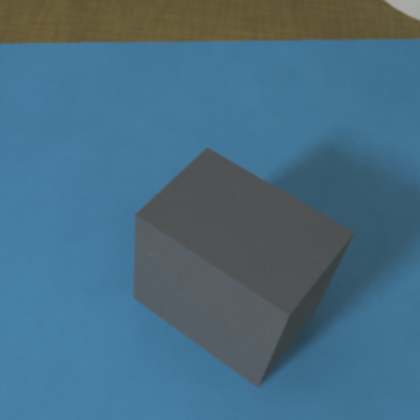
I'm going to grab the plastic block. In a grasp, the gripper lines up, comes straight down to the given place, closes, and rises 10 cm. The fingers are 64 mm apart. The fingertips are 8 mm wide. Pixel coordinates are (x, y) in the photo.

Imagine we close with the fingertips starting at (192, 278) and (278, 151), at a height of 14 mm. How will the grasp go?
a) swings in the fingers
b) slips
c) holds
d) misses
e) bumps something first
e
